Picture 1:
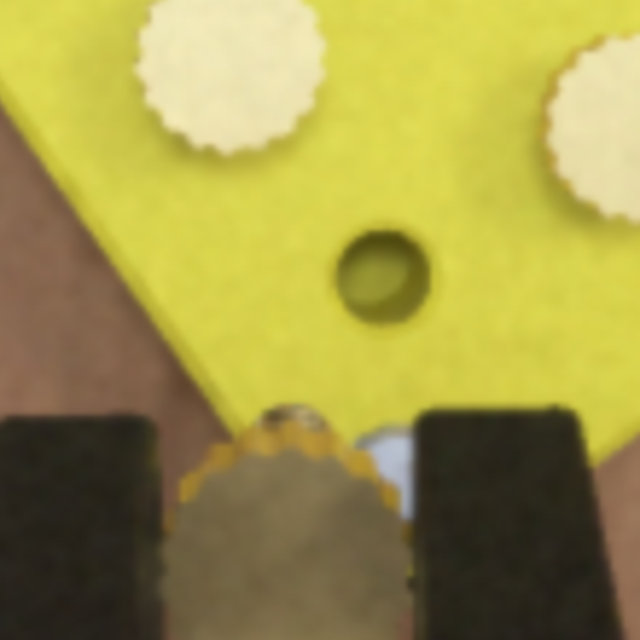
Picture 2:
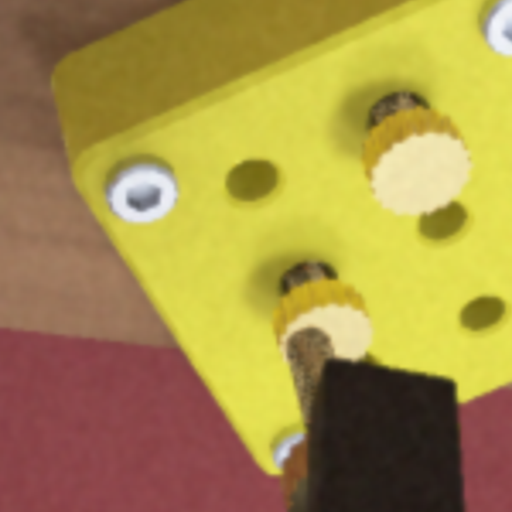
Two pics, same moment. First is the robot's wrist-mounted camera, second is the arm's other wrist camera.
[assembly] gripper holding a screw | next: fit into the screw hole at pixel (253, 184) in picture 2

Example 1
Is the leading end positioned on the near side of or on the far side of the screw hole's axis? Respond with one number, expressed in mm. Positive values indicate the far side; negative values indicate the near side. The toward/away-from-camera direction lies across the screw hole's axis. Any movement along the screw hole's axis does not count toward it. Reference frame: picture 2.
-7.9
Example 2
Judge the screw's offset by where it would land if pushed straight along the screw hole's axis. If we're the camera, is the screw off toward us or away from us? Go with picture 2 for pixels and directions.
toward us
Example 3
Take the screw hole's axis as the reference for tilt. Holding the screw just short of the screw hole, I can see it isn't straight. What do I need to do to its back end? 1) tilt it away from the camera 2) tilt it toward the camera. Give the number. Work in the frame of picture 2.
1
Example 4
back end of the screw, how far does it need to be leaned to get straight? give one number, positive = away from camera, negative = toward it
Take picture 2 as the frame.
+6.3°
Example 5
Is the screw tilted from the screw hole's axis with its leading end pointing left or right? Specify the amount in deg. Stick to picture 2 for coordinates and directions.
Right, 1.8 deg
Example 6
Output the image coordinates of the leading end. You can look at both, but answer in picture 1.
[291, 445]
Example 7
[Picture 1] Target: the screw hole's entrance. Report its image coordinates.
[384, 279]
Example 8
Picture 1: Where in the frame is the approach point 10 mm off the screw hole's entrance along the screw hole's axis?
[405, 304]
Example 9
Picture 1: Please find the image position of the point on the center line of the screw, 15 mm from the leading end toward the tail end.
[287, 545]
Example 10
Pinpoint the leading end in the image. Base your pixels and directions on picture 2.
[307, 344]
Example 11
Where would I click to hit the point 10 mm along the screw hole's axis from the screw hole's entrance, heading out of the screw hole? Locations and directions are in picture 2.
[275, 253]
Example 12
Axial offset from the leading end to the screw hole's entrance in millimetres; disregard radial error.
29.7 mm
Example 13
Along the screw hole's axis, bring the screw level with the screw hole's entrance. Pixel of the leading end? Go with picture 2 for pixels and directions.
[235, 120]
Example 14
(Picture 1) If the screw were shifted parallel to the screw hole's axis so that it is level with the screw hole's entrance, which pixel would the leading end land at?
[250, 345]
